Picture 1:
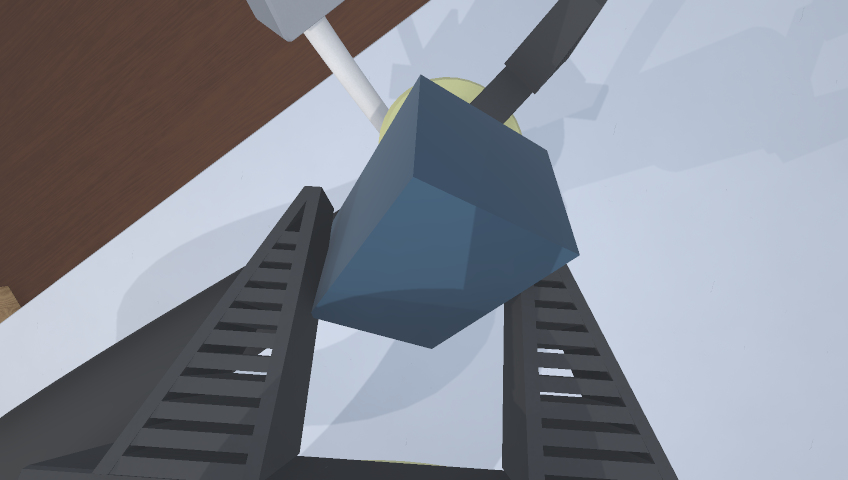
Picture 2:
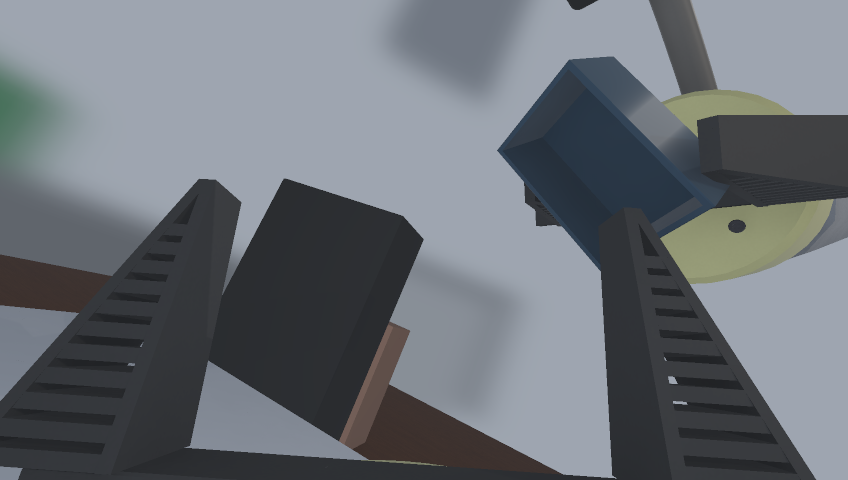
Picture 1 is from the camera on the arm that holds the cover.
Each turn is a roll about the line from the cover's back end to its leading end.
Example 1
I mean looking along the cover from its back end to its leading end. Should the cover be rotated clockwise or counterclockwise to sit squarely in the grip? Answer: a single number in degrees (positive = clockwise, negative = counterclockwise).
-29

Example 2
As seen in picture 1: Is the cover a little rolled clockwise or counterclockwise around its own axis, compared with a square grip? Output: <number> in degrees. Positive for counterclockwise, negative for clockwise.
-29
